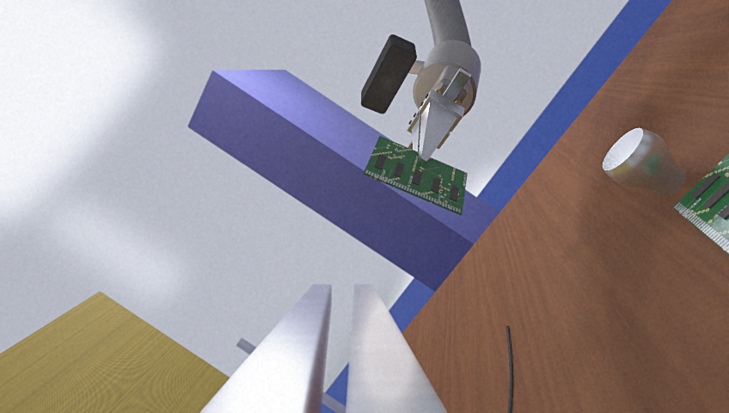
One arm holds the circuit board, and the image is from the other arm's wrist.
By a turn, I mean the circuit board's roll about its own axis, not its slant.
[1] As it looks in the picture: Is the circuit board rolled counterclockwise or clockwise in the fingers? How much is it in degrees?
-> Counterclockwise, 7 degrees

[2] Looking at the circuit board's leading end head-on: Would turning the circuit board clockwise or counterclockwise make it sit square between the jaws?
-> Clockwise

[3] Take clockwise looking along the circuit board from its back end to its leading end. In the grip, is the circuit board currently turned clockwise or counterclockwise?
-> Clockwise
